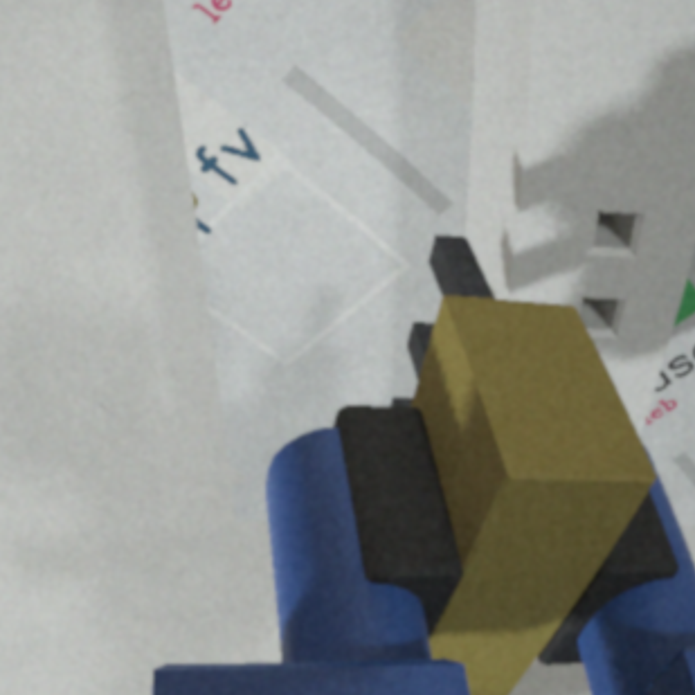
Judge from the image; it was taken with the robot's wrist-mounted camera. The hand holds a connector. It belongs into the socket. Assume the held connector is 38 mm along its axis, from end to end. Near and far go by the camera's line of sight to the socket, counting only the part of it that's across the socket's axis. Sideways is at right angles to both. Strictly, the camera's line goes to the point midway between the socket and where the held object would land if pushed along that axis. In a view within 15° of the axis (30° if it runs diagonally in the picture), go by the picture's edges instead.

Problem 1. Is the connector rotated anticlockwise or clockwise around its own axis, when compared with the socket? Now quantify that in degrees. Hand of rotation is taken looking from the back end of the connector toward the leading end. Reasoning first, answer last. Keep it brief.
Across its leading end, its midline runs from (409, 333) to (438, 335)
Matched to the socket, that would run from (409, 335) to (439, 333)
So it's rolled about 9° clockwise
Answer: clockwise, 9°

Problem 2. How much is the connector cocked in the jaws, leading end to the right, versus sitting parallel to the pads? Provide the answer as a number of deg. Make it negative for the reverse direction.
0

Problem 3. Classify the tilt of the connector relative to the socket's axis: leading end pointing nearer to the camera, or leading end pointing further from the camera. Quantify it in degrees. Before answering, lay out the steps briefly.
If it were straight, the connector would be seen about 39° from end-on
It's seen about 43° from end-on
Its back end leans 43 - 39 = 4° further from the camera, so its leading end points nearer to the camera
Answer: nearer, 4°

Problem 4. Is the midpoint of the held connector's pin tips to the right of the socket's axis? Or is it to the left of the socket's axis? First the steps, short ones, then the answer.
Leading end at (424, 334), socket at (598, 317)
Gap along the axis ≈ 4.5 mm
Pushed straight in, it lands at (420, 311)
Its miss has a component of 170.0 px to the left
Scale that way ≈ 8.09 px/mm
Offset = 170.0 / 8.09 = 21.0 mm
Answer: left

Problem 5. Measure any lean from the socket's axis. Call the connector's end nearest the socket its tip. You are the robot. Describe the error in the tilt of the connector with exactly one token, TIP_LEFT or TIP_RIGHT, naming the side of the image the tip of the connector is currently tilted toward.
TIP_LEFT

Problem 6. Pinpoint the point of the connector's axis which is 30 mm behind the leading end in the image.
(489, 544)

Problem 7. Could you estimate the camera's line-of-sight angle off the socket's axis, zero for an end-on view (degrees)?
40°

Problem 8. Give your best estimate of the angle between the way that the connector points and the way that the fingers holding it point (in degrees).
1°
